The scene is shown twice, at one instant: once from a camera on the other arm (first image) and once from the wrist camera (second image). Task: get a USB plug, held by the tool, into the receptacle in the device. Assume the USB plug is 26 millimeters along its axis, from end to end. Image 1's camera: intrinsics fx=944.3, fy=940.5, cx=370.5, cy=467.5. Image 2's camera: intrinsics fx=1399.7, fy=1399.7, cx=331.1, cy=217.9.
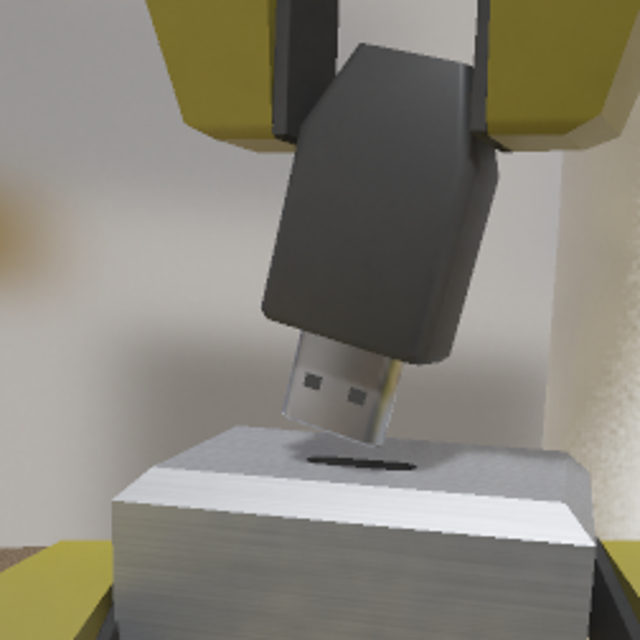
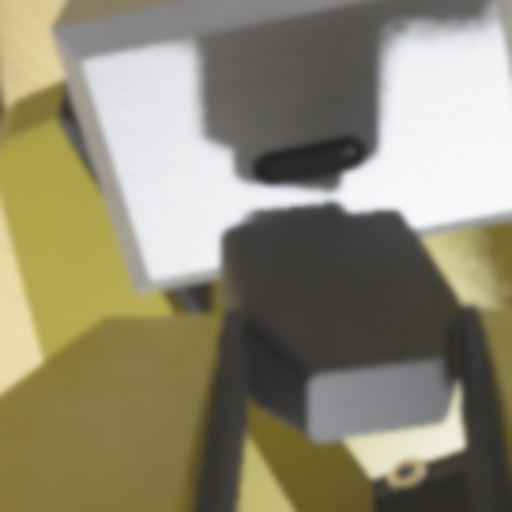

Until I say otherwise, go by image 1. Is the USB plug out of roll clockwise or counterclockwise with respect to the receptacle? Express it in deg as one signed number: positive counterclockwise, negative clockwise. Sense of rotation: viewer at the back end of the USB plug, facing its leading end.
-11
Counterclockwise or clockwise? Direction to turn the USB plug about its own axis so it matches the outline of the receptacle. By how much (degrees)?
11° counterclockwise
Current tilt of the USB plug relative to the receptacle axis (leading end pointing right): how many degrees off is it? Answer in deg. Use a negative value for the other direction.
-12
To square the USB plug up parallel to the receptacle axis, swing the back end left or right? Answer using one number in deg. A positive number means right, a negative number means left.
-12
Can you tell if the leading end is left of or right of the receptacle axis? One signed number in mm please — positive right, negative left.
-2.3
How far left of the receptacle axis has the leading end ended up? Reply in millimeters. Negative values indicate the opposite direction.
2.3
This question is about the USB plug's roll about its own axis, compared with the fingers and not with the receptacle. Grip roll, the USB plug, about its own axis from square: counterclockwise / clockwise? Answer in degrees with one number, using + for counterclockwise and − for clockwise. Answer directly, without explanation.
0
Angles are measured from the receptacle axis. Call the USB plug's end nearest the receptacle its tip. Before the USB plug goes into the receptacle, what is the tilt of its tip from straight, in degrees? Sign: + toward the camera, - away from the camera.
-3°
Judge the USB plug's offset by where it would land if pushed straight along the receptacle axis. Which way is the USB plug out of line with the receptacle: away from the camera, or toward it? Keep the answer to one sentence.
It is out of line toward the camera.
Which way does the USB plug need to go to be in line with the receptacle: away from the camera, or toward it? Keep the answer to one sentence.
It needs to go away from the camera.
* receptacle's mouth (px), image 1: (361, 463)
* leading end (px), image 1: (331, 430)
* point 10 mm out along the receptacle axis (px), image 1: (365, 334)
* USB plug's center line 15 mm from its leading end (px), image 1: (381, 229)
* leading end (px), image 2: (294, 217)
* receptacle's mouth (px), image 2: (309, 162)
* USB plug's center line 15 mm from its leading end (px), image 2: (337, 310)
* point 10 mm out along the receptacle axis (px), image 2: (307, 222)
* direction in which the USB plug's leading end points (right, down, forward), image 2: [-0.21, -0.39, 0.90]
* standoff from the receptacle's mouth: 3.0 mm
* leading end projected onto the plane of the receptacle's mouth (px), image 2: (295, 200)
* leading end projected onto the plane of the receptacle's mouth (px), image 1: (330, 469)
